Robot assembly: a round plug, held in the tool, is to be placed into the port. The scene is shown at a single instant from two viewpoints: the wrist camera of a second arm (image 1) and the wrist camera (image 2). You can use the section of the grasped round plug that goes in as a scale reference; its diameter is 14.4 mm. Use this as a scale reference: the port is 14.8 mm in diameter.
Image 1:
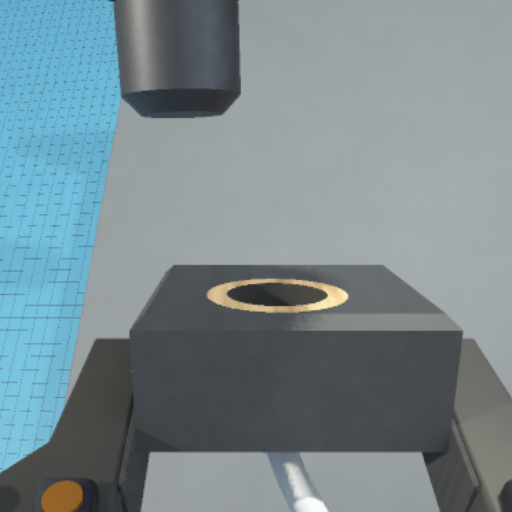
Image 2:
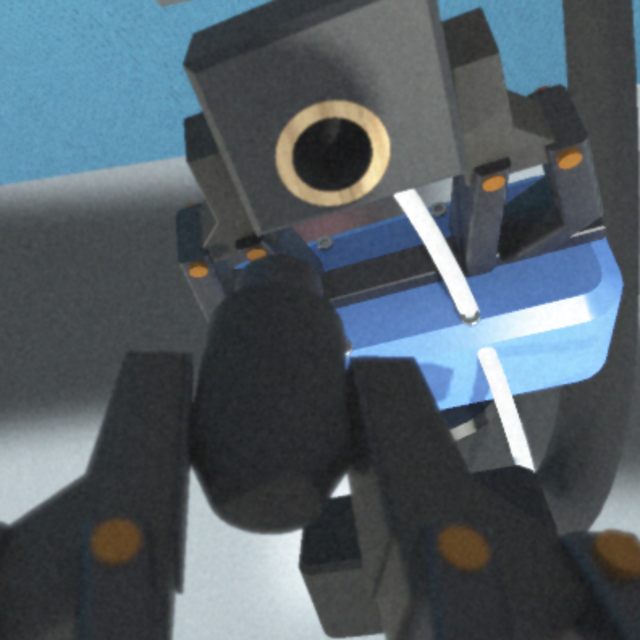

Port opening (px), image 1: (276, 293)
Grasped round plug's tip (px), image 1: (182, 115)
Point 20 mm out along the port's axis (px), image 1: (279, 151)
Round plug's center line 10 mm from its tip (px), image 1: (177, 24)
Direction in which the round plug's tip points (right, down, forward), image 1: [0.03, 0.96, 0.28]
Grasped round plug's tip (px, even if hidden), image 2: (279, 282)
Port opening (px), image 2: (332, 155)
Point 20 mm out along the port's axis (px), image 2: (338, 212)
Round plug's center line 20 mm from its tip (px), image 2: (273, 365)
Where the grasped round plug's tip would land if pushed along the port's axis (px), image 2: (280, 208)
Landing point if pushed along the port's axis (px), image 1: (187, 306)
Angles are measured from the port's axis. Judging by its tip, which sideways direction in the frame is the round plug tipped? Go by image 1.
Right
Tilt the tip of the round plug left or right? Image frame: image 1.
Left
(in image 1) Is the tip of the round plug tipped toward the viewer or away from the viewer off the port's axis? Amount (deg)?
1° toward
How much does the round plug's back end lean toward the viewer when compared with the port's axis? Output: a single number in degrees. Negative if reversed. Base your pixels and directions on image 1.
-1
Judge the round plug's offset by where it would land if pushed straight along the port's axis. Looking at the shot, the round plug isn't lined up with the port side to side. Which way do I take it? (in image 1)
Right
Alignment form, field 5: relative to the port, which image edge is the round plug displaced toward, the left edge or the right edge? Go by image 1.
Left edge
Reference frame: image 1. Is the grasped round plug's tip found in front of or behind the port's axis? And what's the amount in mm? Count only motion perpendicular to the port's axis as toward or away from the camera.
7 mm in front
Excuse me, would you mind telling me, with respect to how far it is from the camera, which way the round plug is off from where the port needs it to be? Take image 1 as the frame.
Too near the camera
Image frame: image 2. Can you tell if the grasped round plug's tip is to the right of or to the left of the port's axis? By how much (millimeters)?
10 mm left
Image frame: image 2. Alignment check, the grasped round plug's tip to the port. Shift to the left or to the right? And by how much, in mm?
10 mm right
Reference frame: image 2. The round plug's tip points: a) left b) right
b
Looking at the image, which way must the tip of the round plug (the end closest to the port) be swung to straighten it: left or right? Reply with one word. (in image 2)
left
